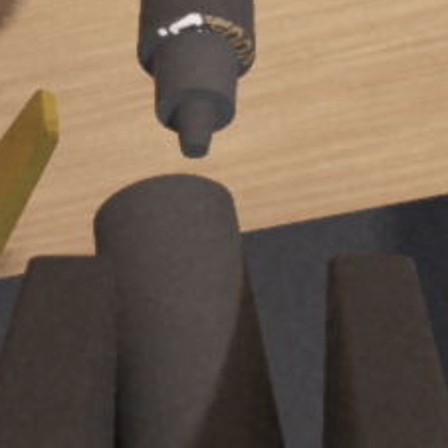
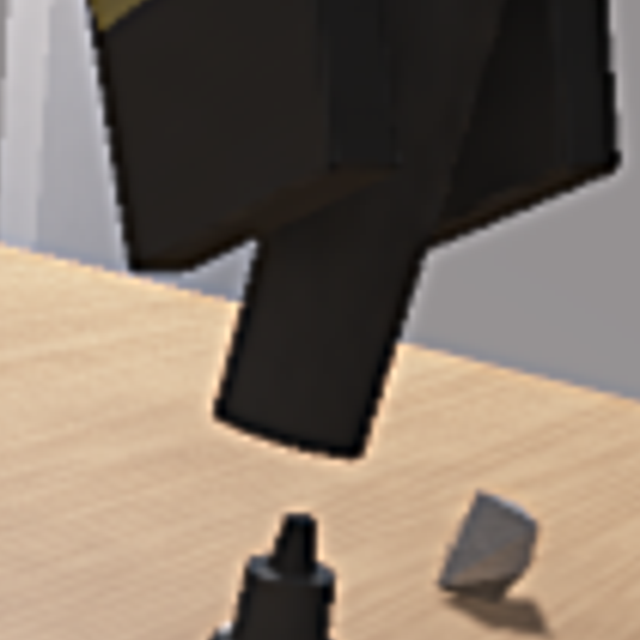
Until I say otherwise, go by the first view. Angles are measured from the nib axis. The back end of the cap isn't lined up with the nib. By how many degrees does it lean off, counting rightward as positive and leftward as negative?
+10°
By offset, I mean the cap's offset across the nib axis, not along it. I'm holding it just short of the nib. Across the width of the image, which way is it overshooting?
To the left.
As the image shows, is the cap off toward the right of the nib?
No
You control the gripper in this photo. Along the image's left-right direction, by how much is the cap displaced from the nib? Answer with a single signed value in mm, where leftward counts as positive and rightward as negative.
+2.9 mm
